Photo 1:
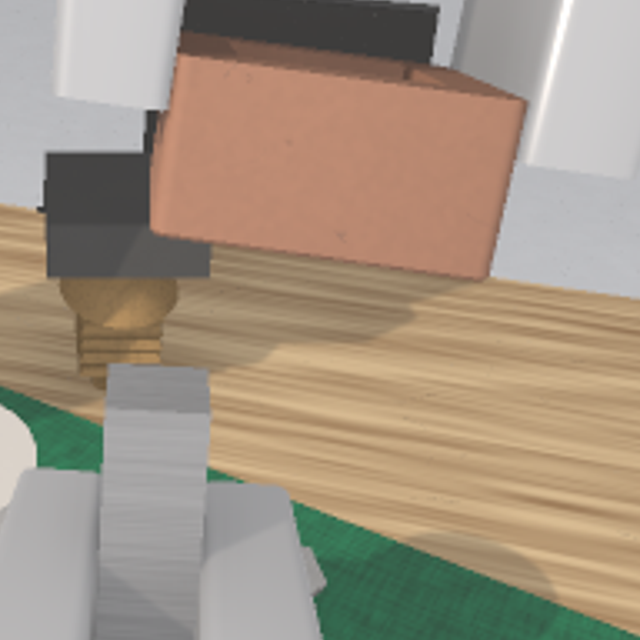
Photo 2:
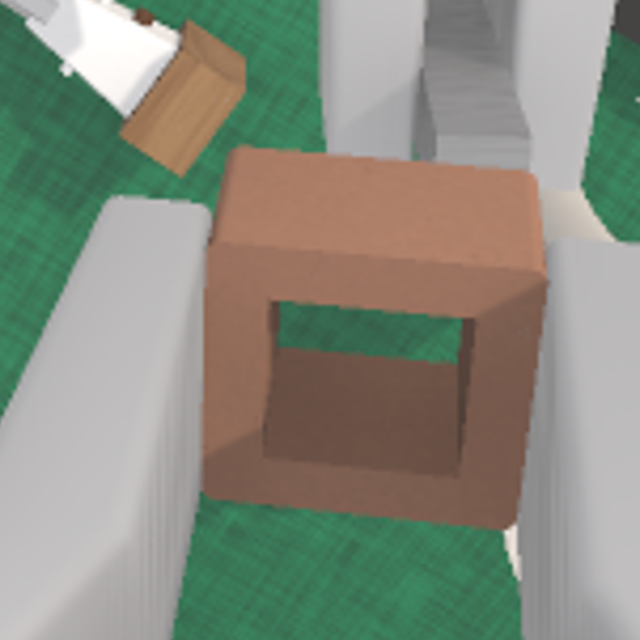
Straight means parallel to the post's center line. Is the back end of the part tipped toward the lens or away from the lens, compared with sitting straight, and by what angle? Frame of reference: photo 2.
Away from the lens, 4.1°

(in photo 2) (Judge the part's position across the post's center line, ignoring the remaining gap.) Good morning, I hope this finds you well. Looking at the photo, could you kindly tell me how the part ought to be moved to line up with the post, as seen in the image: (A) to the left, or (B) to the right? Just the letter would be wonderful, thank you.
B

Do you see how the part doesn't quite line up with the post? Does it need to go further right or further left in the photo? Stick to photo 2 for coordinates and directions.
It needs to go further right.

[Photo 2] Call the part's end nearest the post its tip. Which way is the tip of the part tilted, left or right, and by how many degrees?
Right, 6.8 degrees
